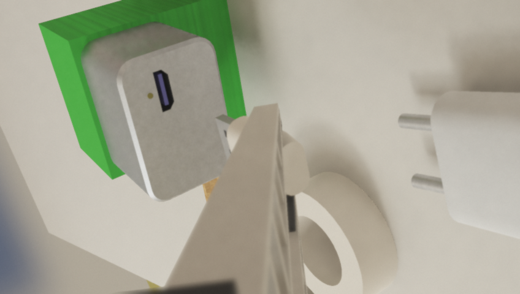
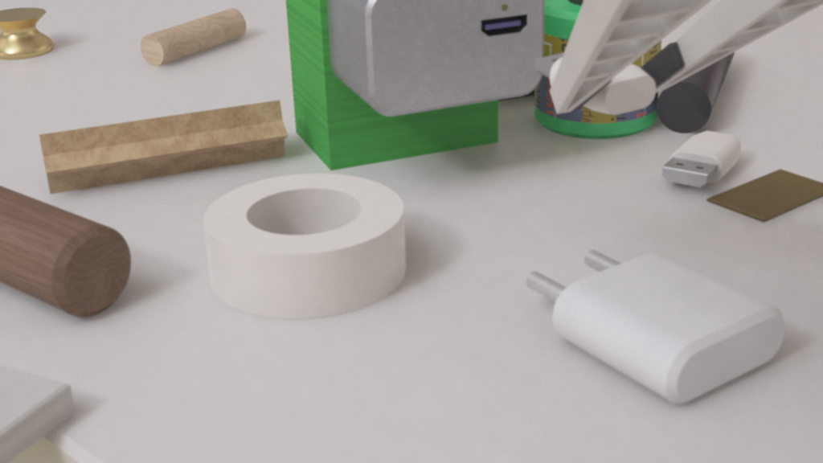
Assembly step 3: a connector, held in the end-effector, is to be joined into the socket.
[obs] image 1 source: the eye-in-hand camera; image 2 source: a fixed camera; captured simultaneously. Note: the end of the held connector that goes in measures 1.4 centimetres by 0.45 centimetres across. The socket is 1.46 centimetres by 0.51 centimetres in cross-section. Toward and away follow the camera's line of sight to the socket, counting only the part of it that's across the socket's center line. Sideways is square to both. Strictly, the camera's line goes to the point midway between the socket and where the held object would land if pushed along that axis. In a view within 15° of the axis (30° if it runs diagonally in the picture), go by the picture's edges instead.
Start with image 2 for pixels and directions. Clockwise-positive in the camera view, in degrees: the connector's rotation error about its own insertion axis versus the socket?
-3°
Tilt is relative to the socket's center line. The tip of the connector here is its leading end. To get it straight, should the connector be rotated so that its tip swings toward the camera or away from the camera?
Away from the camera
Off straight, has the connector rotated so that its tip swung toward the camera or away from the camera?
Toward the camera
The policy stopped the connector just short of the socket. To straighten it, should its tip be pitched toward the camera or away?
Its tip should be pitched away from the camera.
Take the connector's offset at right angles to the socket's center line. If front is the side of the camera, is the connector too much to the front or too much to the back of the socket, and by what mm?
Too much to the front, 3.3 mm.
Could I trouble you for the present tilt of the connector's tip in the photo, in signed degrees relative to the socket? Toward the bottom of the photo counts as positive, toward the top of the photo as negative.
+2°
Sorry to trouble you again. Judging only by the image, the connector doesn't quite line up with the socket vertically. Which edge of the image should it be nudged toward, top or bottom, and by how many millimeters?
Top, 1.9 mm
